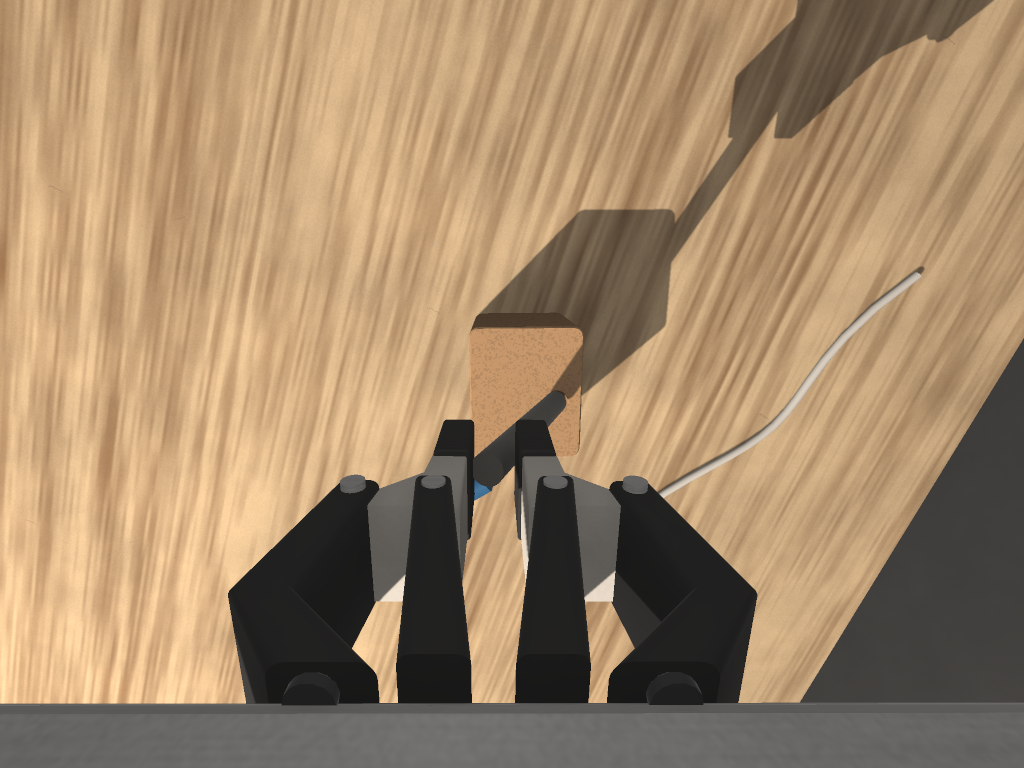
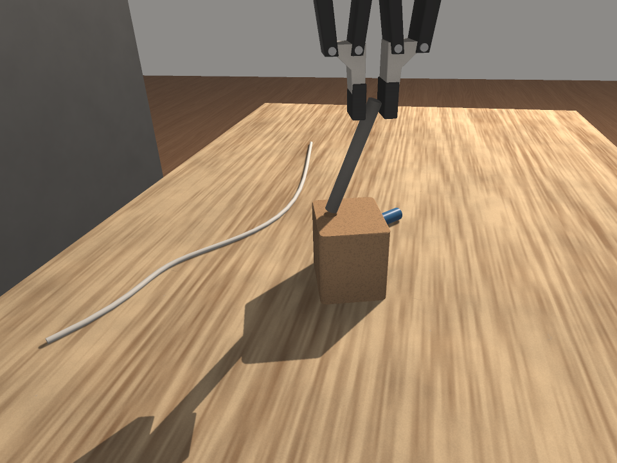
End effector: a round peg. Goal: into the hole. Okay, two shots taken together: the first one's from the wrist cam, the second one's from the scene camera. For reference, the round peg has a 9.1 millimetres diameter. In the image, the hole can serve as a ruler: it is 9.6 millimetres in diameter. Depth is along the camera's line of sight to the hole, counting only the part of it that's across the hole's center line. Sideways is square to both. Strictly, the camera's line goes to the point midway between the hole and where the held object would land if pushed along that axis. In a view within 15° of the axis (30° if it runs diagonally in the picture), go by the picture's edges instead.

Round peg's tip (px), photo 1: (555, 402)
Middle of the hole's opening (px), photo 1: (556, 401)
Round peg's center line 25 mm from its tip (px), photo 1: (540, 416)
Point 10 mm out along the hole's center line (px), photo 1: (559, 408)
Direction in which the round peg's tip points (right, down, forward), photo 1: [0.33, -0.18, 0.93]
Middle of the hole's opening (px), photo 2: (329, 214)
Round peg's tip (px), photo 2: (331, 209)
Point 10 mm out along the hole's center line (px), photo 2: (329, 201)
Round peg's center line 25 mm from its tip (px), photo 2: (343, 179)
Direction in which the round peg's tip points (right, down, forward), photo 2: [-0.31, 0.81, 0.49]
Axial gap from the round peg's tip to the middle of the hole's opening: 4 mm
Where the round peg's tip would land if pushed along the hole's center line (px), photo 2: (331, 214)
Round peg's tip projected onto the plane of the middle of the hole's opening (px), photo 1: (554, 399)

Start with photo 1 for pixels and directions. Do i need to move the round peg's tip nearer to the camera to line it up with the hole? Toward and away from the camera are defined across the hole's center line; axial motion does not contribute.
No

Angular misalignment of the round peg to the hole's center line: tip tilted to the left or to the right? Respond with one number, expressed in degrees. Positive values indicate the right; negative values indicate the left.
16

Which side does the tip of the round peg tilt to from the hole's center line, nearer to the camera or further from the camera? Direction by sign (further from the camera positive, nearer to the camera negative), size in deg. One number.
12

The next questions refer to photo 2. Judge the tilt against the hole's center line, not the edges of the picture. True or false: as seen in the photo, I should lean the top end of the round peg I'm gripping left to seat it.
True

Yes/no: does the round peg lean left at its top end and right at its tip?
no
